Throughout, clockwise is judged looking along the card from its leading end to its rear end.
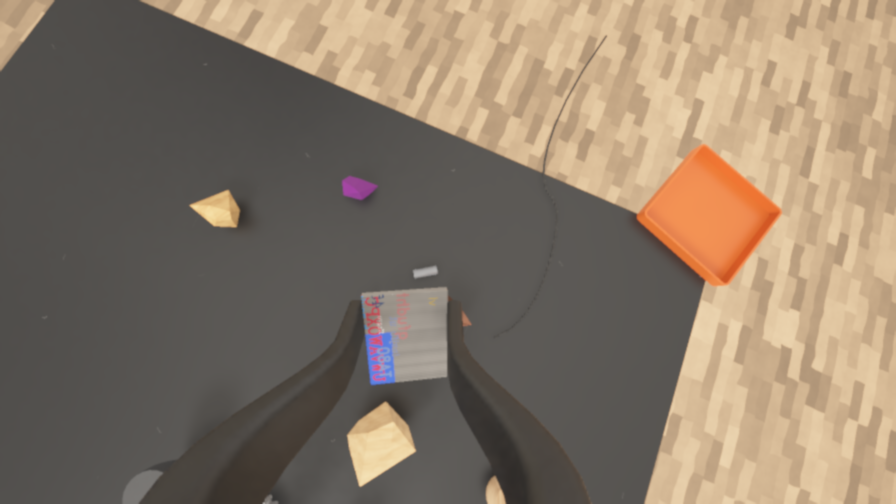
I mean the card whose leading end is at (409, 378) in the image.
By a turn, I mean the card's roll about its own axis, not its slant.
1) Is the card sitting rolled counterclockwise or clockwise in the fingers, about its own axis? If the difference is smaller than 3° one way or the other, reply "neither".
Clockwise

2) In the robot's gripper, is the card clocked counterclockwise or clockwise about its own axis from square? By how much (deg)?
8° clockwise
